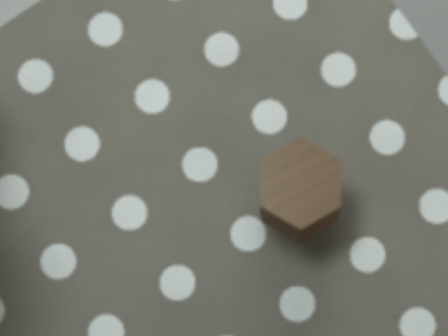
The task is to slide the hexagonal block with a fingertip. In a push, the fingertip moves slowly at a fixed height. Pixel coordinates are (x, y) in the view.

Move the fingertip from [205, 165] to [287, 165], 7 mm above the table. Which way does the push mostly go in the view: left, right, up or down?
right

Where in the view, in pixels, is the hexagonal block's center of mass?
[299, 191]

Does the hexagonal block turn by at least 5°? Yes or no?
Yes
